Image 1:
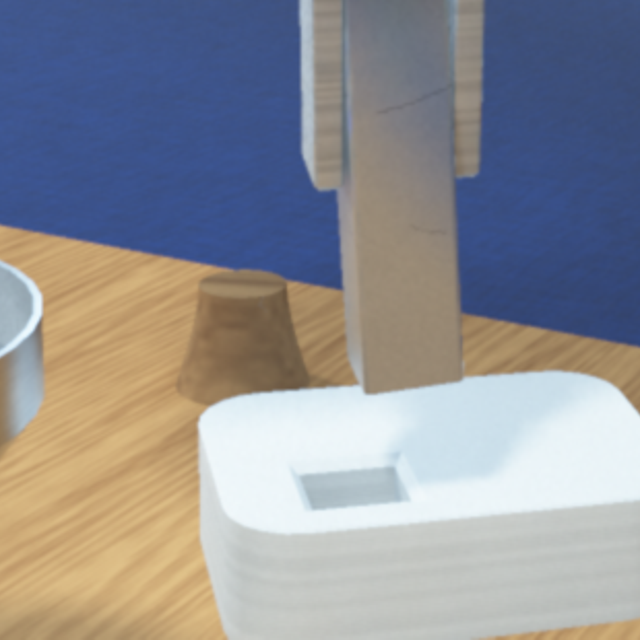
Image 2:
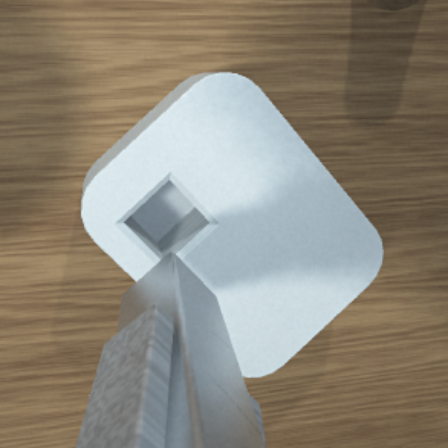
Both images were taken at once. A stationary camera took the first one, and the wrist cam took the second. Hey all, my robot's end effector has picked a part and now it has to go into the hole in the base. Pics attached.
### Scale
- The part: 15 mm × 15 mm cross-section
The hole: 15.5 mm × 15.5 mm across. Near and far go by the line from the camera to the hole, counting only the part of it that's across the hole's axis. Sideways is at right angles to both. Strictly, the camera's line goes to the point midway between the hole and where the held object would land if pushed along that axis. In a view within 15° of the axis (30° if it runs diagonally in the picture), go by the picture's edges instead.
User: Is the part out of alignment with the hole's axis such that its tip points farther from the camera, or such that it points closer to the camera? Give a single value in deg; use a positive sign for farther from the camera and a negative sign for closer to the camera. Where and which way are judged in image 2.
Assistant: 3
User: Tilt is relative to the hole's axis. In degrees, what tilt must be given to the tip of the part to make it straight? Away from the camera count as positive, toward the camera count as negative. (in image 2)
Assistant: -3°
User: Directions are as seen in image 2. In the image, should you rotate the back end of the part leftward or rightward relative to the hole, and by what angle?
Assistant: Rightward, 5°
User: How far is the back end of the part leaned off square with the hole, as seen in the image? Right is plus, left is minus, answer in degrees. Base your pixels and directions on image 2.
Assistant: -5°
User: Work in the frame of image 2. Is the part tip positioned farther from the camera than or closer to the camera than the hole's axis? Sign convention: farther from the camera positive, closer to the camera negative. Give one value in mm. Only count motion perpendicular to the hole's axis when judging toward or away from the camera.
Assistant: 8.3
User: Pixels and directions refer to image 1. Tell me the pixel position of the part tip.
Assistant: (404, 367)
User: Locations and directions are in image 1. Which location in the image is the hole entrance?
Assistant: (355, 480)
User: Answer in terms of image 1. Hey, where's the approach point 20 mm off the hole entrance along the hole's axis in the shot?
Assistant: (357, 361)
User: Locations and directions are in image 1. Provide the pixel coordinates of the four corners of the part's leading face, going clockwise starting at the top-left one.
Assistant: (346, 354), (442, 340), (465, 381), (364, 396)
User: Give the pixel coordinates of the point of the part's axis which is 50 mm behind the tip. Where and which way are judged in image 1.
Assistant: (388, 50)
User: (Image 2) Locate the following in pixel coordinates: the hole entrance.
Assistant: (168, 224)
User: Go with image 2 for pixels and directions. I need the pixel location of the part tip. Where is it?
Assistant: (169, 298)
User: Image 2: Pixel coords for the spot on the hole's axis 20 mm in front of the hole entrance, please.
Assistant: (181, 249)
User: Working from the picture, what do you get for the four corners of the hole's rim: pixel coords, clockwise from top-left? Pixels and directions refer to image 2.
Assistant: (123, 223), (170, 180), (211, 224), (166, 266)
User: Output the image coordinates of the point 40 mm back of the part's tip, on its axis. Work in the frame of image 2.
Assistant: (181, 412)
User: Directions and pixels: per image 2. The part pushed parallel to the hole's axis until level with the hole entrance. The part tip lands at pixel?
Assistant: (157, 263)
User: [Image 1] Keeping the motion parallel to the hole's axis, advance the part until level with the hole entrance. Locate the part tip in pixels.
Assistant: (402, 500)
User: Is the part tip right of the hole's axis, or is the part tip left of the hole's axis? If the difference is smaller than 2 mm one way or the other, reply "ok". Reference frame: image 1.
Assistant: Right
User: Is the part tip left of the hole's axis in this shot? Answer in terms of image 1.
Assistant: No
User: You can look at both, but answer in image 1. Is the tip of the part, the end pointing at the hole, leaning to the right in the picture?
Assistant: Yes
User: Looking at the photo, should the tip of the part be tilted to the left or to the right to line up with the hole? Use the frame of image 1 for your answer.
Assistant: To the left.
